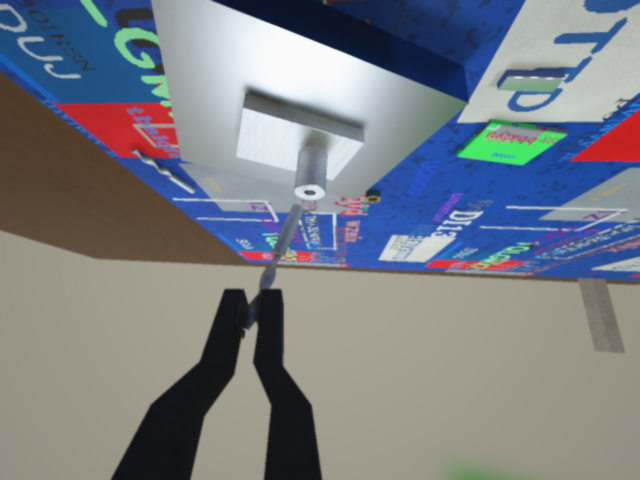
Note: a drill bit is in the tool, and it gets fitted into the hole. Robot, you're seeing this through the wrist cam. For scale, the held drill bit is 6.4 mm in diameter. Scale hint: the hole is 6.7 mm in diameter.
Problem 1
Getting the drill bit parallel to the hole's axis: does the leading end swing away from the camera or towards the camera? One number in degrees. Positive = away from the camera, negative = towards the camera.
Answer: -7
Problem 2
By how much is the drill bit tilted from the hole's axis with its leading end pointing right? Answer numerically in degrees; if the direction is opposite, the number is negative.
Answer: 15
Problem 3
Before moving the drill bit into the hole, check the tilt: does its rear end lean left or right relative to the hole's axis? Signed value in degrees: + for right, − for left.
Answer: -15
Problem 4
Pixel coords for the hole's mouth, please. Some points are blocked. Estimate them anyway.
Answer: (309, 192)
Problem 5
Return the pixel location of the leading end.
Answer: (298, 206)
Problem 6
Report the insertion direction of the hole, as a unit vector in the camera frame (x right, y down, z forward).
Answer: [0.07, -0.95, 0.32]
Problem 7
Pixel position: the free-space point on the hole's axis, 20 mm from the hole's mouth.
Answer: (307, 228)
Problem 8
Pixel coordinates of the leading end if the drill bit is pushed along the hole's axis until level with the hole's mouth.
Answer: (299, 191)
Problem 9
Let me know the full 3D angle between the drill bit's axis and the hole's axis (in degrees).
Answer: 17°
